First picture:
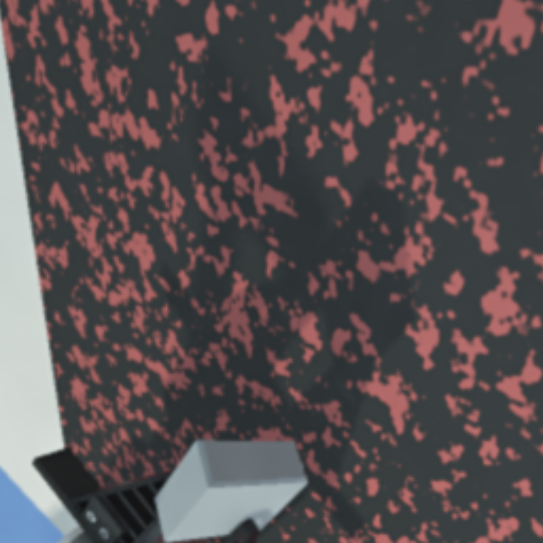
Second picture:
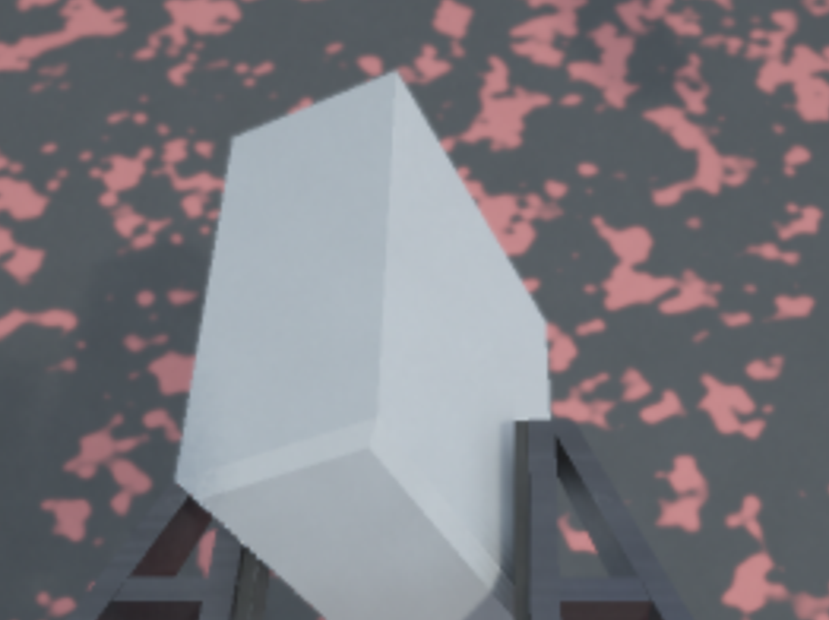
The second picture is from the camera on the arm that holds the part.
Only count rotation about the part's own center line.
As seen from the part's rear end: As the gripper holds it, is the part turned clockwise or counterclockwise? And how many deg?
Counterclockwise, 24 degrees

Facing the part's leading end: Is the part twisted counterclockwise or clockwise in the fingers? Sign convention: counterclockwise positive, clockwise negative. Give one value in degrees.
-24

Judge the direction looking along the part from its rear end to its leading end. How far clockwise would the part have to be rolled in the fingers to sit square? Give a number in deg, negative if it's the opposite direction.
24
